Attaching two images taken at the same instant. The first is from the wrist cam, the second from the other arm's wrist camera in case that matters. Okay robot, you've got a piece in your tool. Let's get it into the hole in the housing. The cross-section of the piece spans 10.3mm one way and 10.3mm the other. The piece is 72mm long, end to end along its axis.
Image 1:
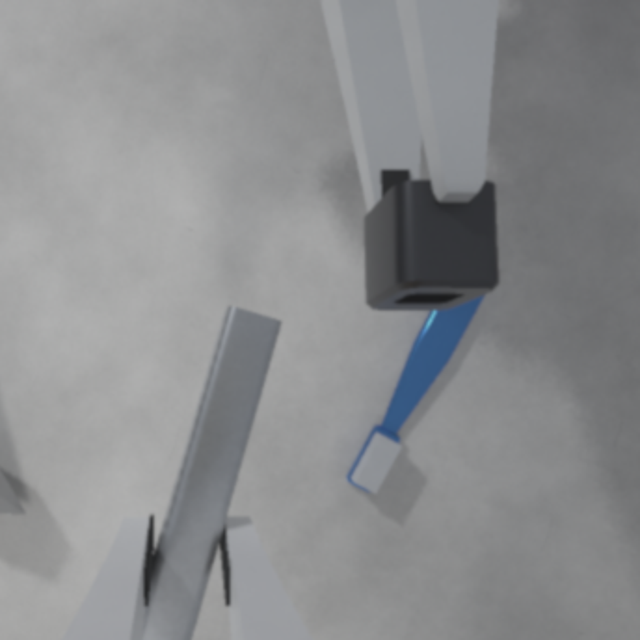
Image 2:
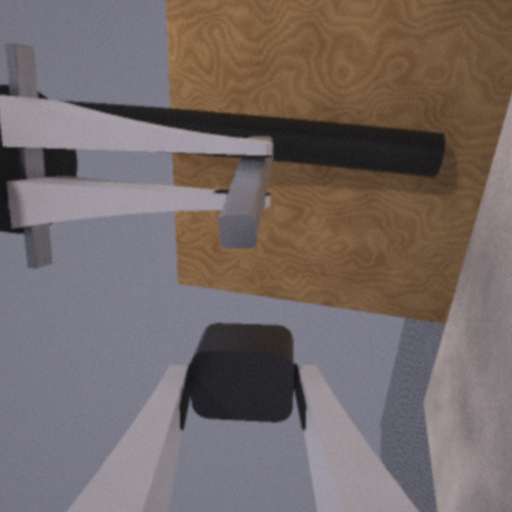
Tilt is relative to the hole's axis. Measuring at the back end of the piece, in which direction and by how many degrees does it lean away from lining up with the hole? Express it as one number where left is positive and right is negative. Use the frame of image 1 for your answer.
+16.0°

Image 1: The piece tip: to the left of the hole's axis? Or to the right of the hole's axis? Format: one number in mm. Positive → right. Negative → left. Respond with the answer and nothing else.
-32.4

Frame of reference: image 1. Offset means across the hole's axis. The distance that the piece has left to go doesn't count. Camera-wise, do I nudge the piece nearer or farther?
farther

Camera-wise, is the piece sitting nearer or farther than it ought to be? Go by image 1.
nearer

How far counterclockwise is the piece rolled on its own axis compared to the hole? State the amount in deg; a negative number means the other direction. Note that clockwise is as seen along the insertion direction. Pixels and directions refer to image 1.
-1.9
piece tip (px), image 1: (252, 316)
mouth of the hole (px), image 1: (427, 298)
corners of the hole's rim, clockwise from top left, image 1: (390, 303), (409, 293), (468, 293), (444, 304)
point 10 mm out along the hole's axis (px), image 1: (429, 350)
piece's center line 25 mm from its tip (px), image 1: (215, 446)
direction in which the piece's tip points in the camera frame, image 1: [0.28, -0.96, 0.07]
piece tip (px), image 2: (237, 231)
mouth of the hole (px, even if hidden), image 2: (243, 351)
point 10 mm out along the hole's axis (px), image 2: (246, 337)
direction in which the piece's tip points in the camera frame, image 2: [-0.12, 0.52, -0.85]
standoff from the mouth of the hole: 4.0 mm
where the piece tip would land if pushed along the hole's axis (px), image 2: (236, 234)
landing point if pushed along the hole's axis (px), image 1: (252, 295)
